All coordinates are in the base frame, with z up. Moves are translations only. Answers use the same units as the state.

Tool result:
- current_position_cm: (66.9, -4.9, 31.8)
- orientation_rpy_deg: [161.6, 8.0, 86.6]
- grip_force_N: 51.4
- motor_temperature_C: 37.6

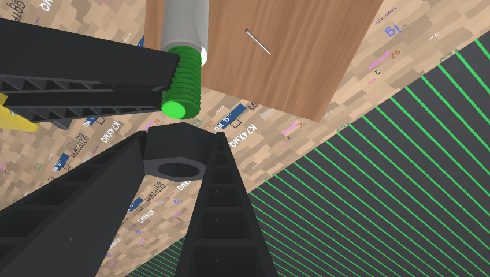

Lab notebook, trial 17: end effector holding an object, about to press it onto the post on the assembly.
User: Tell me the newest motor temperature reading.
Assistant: 37.6 C

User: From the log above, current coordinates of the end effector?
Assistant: (66.9, -4.9, 31.8)
